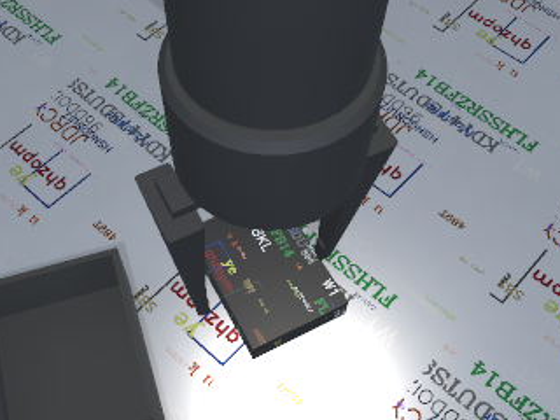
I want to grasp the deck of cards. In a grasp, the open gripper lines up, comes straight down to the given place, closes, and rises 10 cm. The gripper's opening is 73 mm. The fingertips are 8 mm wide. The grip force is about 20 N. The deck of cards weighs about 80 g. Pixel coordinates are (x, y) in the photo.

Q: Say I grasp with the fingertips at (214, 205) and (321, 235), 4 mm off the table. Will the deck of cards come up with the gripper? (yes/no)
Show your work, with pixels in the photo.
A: Way in: clear.
The fingers overlap it by 14 mm from their tips.
They meet a corner or a slope.
That's too steep for friction to hold.
Answer: no
